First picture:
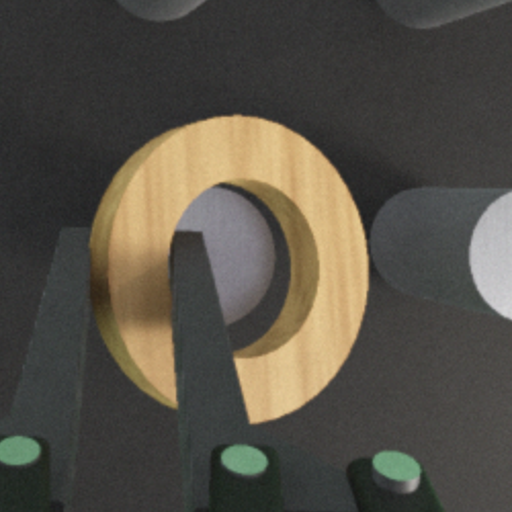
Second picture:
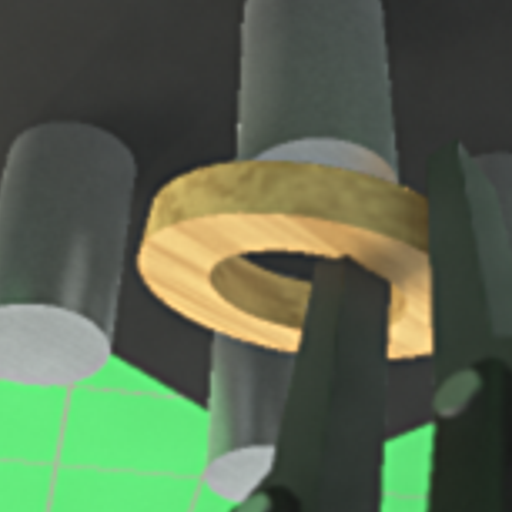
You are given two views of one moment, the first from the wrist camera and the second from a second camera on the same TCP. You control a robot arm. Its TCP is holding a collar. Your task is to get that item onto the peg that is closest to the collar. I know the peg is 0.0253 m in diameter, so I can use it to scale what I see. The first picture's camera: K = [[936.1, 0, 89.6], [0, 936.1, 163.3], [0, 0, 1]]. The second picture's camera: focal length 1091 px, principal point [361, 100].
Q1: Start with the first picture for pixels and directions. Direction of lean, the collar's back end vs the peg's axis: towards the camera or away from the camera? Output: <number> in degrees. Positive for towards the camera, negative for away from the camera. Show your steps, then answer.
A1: Leading end at [220, 267]
10 mm back along its center line: [253, 267]
If it were straight, that would be at [237, 272]
The difference has a component of 15.3 px away from the camera
At about 6.16 px/mm, that's 15.3 / 6.16 = 2.5 mm
Its back end leans asin(2.5 / 10) = 14° that way, so its leading end points towards the camera
Final answer: -14

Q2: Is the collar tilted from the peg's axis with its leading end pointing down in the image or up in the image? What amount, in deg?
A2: Down, 9 degrees

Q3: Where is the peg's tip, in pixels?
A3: [206, 257]

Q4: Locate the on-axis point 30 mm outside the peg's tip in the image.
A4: [258, 272]

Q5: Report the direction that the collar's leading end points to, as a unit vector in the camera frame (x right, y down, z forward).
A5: [-0.40, 0.09, 0.91]

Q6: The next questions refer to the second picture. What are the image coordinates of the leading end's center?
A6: [316, 245]

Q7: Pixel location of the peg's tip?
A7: [317, 196]

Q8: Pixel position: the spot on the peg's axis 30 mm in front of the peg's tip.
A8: [321, 364]

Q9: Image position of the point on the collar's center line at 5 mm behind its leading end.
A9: [311, 276]

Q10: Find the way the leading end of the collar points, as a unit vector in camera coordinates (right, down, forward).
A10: [0.14, -0.83, 0.54]

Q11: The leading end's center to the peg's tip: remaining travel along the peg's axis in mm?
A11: 10.4 mm

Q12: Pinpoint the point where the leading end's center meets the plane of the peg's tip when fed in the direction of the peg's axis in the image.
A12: [315, 192]

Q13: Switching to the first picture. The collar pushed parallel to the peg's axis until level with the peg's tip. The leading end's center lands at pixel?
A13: [204, 262]

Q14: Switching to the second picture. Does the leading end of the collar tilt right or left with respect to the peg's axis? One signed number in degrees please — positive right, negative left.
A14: +10

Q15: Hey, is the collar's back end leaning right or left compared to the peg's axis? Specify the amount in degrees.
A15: Left, 10 degrees
